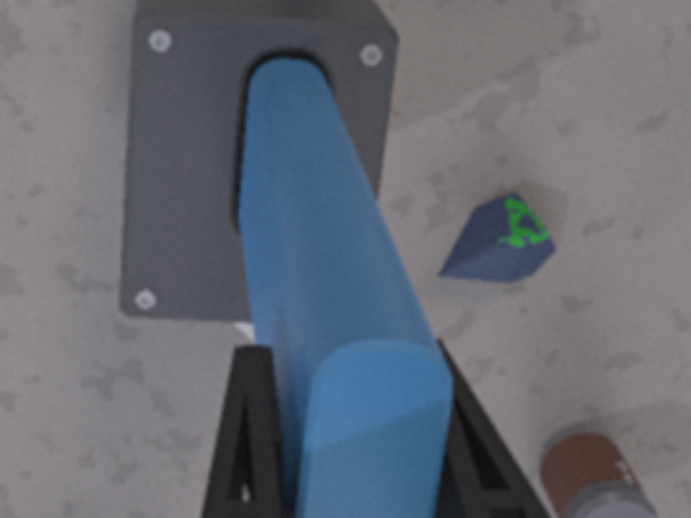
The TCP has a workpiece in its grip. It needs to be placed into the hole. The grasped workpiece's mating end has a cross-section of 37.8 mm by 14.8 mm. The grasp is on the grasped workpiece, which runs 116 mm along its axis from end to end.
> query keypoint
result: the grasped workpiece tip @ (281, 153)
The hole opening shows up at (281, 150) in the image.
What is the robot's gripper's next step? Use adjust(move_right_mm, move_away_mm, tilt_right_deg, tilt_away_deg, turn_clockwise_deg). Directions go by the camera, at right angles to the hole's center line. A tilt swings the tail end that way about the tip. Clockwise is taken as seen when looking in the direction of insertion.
adjust(0.1, 0.0, 0, 0, 0)
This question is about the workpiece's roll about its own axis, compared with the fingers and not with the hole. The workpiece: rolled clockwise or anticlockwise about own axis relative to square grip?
clockwise
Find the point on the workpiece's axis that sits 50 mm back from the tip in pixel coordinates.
(306, 254)
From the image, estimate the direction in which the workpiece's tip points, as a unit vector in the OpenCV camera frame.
[-0.05, -0.36, 0.93]
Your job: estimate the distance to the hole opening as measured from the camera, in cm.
23.9 cm
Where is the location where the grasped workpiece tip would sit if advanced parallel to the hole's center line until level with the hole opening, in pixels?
(281, 150)
